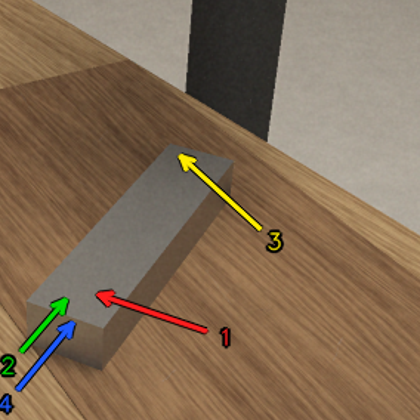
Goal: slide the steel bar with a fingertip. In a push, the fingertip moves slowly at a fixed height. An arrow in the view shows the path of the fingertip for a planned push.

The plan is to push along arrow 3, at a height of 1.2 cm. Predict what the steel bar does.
It slides, and turns counterclockwise by about 20° (seen from above).
